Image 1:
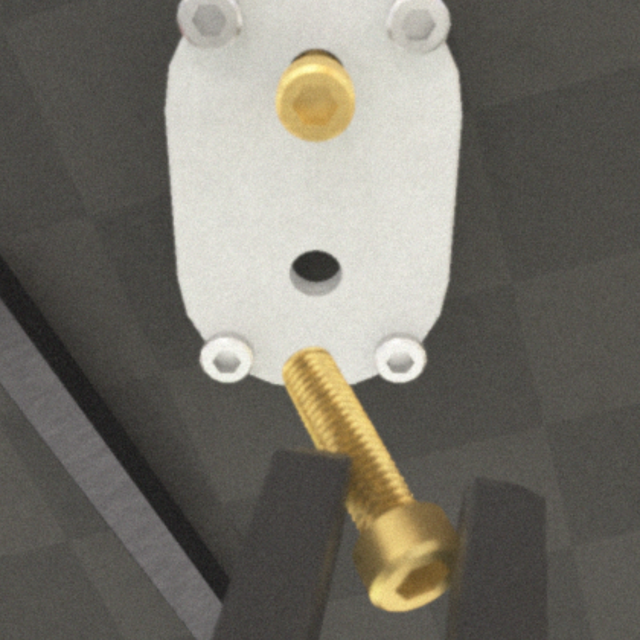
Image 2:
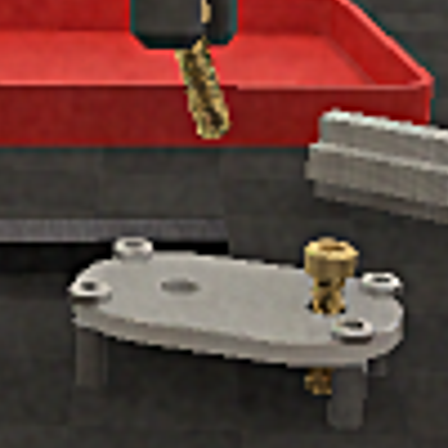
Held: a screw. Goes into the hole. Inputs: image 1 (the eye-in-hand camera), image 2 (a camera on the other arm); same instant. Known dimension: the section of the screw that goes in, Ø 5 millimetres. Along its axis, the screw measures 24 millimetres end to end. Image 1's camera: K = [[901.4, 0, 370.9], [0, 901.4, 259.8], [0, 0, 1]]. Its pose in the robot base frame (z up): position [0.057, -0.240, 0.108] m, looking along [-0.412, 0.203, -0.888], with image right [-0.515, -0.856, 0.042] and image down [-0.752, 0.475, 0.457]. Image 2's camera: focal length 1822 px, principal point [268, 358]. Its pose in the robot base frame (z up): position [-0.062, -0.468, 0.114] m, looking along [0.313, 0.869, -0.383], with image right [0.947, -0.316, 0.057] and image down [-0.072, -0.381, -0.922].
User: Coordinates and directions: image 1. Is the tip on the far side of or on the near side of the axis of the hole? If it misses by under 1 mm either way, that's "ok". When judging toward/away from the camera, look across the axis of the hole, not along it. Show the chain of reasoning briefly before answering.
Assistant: Image 1: tip at [306, 365], hole at [315, 273]
Image 2: tip at [214, 129], hole at [179, 286]
Let g be the gap along the axis, d the offset away from image 1's camera, and s the offset to the right in image 1
s ≈ -0.7 mm
In image 1 it looks 8.3 mm out along the axis: 0.47 g + 0.88 d + 0.01 s = 8.3
In image 2 it looks 23.9 mm out along the axis: 0.94 g + 0.11 d - 0.33 s = 23.9
Solving: g = 25.7 mm, d = -4.3 mm
Final answer: Near side
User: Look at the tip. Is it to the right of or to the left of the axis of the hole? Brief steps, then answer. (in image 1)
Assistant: Tip at [306, 365], hole at [315, 273]
Gap along the axis ≈ 25.7 mm
Pushed straight in, it lands at [311, 241]
Its miss has a component of 6.0 px left
Scale that way ≈ 8.57 px/mm
Offset = 6.0 / 8.57 = 0.7 mm
Final answer: Left
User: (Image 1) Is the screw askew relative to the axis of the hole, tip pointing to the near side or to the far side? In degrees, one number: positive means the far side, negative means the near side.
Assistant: -10
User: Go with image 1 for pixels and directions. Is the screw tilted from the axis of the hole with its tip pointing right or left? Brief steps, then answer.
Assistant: Tip at [306, 365]
20 mm back along its center line: [401, 541]
If it were straight, that would be at [300, 524]
The difference has a component of 104.0 px right
At about 13.73 px/mm, that's 104.0 / 13.73 = 7.6 mm
Its rear end leans asin(7.6 / 20) = 22° that way, so its tip points left
Final answer: Left
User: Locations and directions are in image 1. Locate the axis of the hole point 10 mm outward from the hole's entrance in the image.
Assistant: [314, 317]
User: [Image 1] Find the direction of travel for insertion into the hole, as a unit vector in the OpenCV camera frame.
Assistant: [-0.04, -0.46, 0.89]
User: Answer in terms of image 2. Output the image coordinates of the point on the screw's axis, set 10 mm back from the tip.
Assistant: [198, 74]
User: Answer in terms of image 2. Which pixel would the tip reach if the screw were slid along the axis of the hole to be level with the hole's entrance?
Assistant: [207, 289]
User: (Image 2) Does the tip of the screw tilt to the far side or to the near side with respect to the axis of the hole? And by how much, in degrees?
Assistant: 19° to the far side
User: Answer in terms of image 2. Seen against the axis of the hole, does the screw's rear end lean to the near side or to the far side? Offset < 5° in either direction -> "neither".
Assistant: Near side
